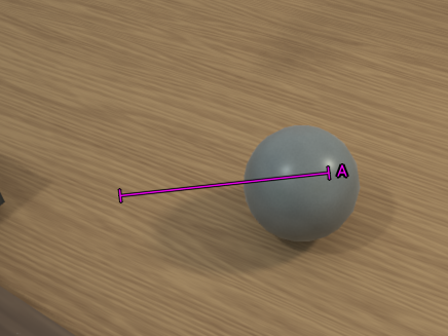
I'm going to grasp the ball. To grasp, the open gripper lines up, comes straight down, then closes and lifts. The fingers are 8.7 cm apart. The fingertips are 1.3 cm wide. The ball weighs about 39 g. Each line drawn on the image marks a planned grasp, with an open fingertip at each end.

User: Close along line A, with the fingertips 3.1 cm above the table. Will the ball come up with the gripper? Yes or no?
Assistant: No
